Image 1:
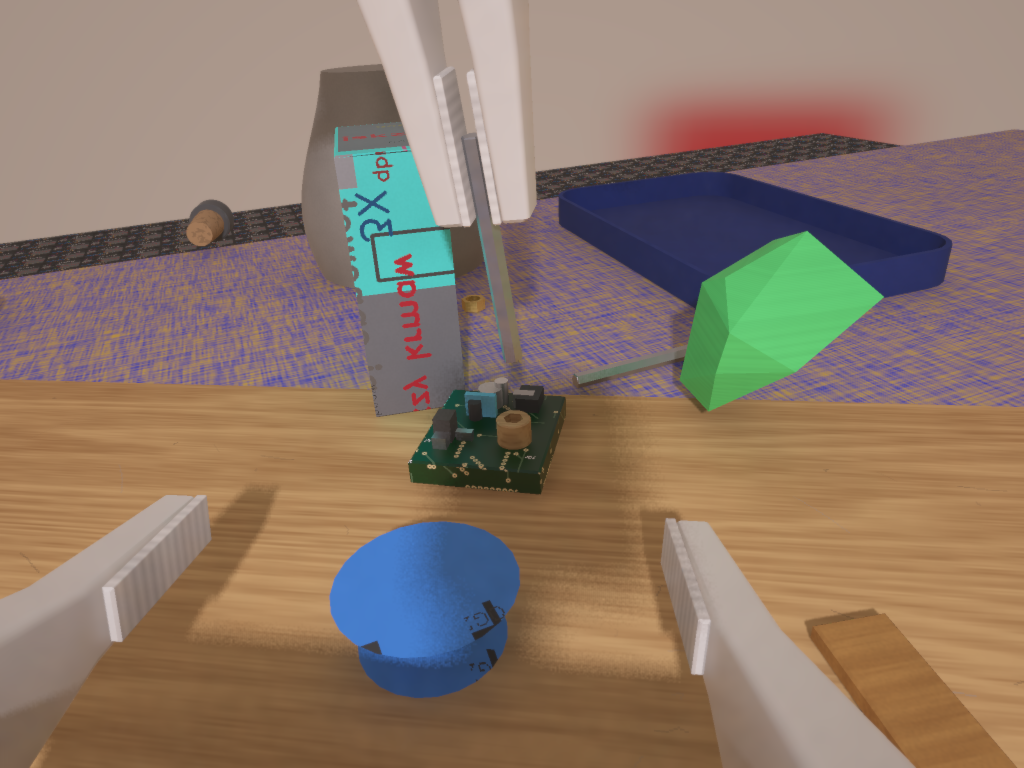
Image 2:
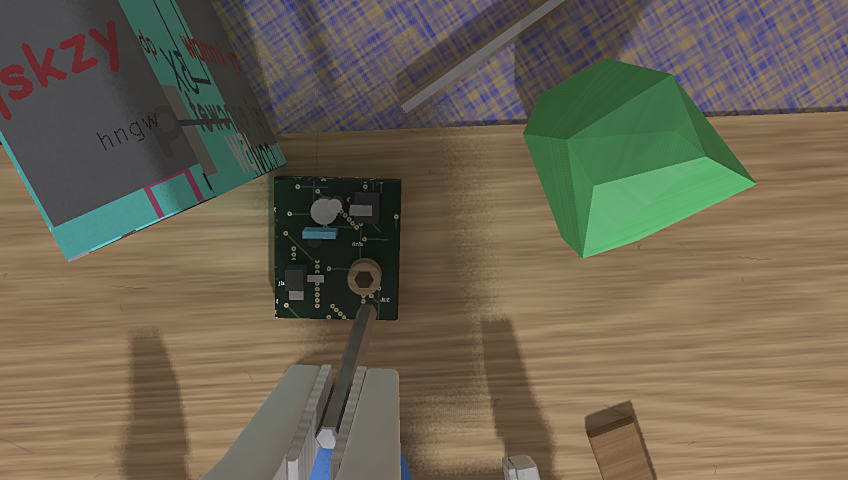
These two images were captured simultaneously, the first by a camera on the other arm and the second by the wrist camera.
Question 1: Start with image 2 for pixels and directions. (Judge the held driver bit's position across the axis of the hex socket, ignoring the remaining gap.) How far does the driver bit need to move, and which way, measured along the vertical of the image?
4 mm toward the top

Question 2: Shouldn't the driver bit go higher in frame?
Yes

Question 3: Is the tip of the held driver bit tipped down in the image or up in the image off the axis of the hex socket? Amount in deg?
7° up

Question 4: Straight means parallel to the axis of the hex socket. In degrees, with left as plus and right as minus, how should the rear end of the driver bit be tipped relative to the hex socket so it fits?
-5°

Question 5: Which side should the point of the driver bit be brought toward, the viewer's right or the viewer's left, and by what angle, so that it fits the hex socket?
The viewer's left, 5°
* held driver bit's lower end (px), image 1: (513, 359)
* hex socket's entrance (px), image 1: (513, 418)
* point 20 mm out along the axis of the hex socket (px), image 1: (509, 356)
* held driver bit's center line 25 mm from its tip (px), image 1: (497, 276)
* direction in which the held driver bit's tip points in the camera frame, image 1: [0.15, 0.83, 0.54]
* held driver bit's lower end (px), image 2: (367, 312)
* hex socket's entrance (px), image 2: (364, 279)
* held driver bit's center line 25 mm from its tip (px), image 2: (354, 353)
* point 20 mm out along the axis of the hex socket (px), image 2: (360, 297)
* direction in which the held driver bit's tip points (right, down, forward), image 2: [0.04, -0.30, 0.95]
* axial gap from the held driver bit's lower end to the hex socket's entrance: 21 mm
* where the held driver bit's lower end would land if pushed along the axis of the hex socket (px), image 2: (370, 292)
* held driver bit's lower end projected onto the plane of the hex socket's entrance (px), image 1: (517, 425)

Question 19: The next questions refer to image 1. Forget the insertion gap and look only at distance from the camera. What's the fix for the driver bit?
Move it away from the camera.
